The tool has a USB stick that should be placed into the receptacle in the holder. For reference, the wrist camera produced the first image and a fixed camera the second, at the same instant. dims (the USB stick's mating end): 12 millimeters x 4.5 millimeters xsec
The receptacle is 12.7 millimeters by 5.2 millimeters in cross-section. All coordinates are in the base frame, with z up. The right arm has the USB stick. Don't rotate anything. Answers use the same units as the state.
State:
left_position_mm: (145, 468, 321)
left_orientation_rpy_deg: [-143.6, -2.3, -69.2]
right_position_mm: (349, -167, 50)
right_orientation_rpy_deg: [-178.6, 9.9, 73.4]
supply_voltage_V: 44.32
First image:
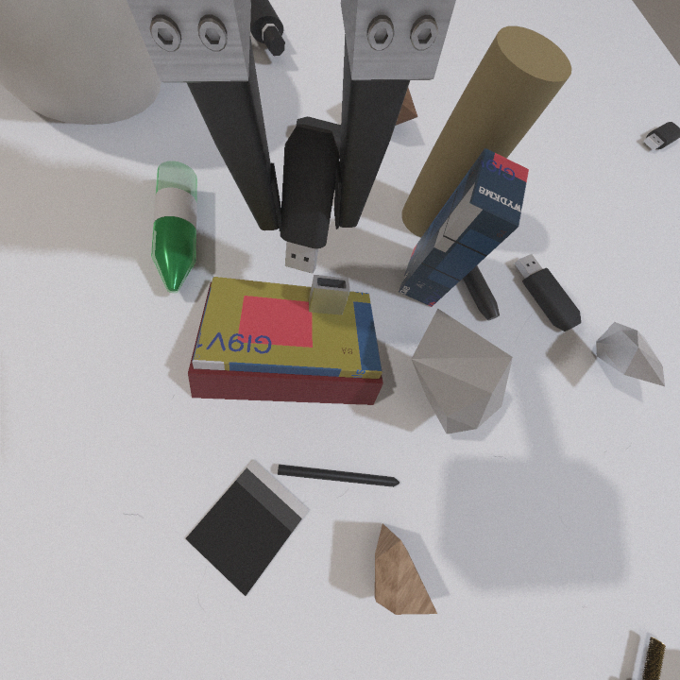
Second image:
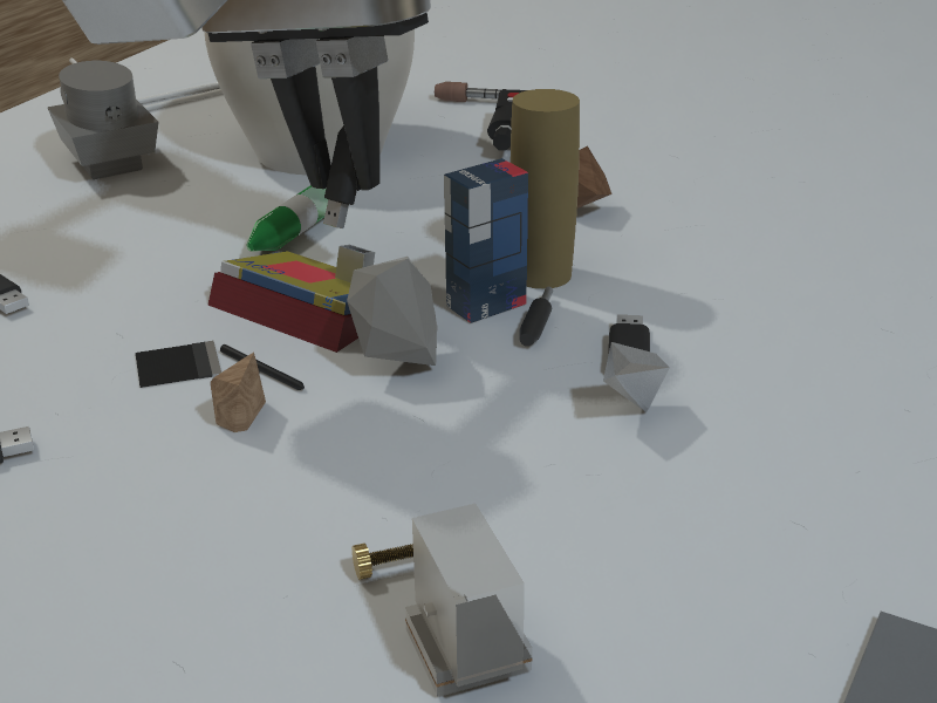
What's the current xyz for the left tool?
(145, 468, 321)
